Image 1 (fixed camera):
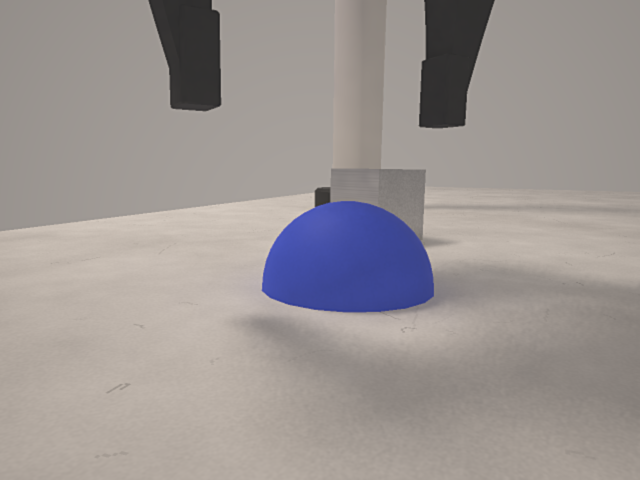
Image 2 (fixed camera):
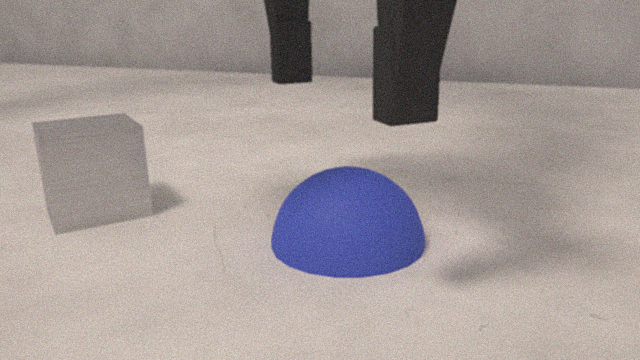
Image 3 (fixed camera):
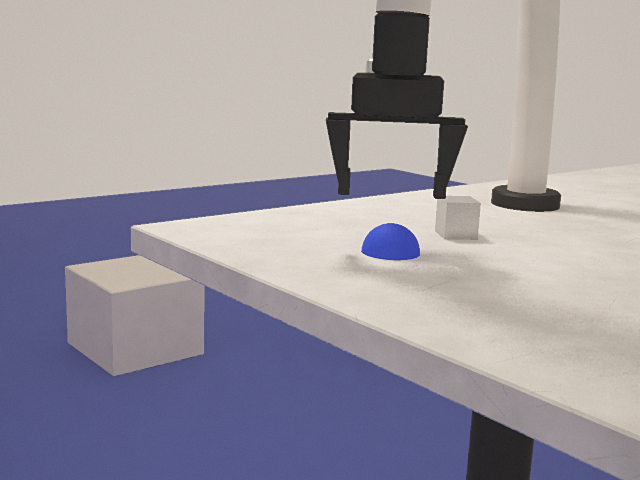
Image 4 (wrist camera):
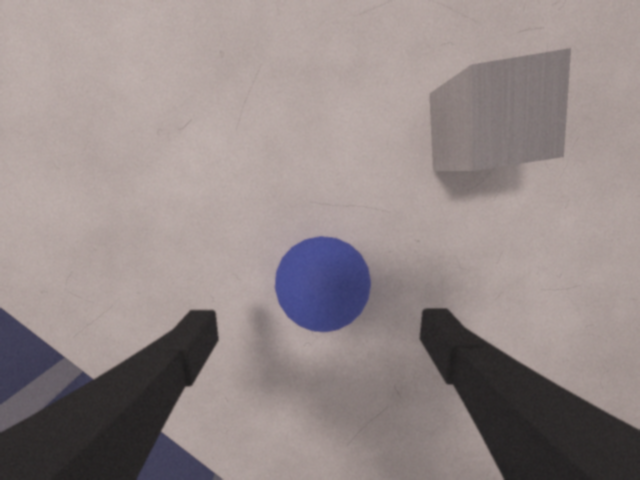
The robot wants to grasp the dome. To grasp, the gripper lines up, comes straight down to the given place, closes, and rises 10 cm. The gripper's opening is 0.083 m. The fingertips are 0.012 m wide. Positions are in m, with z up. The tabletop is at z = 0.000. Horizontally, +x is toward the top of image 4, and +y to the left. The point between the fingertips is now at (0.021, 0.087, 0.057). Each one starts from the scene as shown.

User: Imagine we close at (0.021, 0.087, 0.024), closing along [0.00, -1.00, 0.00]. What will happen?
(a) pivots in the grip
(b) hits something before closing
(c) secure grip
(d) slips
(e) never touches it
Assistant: d

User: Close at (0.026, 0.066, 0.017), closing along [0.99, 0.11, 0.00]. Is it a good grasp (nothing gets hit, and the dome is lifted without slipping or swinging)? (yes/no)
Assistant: no

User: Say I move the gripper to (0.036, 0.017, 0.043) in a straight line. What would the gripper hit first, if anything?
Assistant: Nothing

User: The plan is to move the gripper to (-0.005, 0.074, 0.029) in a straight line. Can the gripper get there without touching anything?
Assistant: Yes.

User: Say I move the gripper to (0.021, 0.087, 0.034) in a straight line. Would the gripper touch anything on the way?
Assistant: No.
